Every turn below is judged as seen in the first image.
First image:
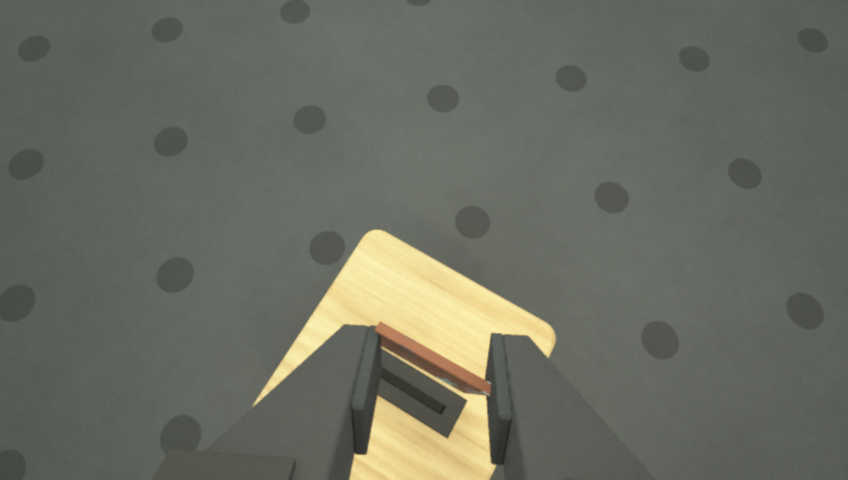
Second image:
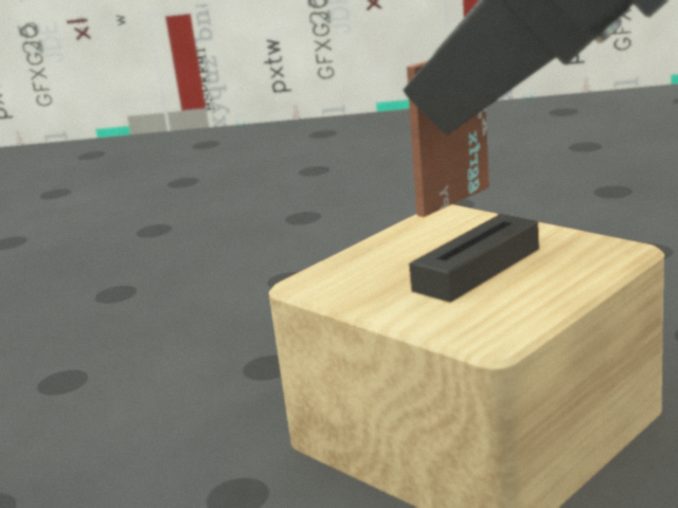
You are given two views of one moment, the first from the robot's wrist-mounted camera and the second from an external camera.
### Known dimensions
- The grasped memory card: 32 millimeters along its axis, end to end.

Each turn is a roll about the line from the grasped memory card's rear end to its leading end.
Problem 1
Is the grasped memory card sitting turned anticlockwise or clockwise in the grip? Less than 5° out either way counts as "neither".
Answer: clockwise
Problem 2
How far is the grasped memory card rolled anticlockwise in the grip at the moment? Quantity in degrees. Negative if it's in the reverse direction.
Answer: -25
